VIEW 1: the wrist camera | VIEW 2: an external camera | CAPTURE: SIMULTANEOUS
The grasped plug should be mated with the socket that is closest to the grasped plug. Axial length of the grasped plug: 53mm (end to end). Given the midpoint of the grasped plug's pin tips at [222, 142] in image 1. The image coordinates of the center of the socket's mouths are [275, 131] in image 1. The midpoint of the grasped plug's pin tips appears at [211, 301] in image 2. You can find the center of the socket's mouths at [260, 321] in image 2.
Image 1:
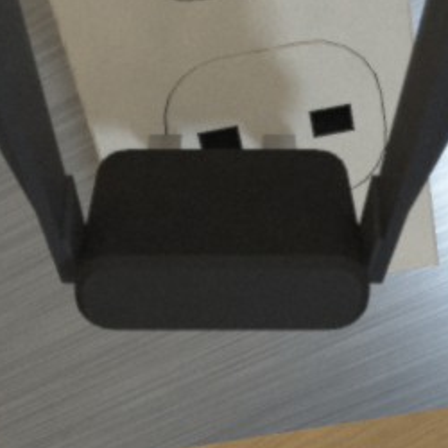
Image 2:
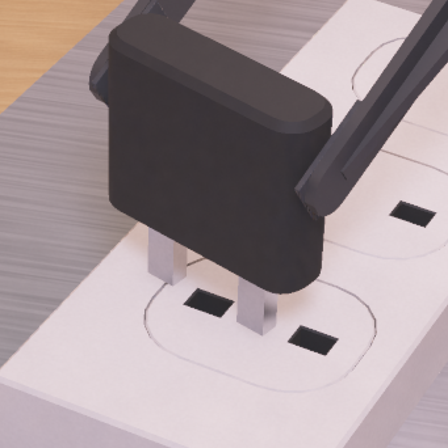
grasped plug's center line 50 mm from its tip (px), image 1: [222, 287]
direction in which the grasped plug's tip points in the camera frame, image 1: [0.00, -0.58, 0.82]
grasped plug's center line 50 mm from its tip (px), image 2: [218, 81]
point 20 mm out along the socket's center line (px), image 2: [265, 237]
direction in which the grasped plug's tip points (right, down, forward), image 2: [-0.08, 0.75, 0.66]
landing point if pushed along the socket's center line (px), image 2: [211, 303]
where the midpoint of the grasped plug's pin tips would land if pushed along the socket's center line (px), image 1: [222, 141]

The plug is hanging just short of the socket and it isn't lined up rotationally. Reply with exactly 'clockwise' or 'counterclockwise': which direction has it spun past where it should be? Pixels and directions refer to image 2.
clockwise

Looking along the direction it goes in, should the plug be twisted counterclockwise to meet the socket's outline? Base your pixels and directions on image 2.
Yes.

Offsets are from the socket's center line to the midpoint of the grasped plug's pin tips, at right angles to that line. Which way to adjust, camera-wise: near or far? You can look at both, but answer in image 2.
Near.

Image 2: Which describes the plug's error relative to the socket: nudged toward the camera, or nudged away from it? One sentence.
It's nudged away from the camera.

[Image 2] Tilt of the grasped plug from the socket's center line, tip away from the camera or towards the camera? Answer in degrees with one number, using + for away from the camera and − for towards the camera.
0

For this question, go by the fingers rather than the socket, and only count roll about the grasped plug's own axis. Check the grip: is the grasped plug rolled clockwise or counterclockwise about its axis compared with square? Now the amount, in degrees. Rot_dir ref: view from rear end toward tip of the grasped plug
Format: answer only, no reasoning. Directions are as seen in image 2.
0°

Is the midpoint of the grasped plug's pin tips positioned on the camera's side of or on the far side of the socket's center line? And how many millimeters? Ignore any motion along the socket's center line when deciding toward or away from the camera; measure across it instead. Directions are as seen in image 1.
far side, 1.5 mm

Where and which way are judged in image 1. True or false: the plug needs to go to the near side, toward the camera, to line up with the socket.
True
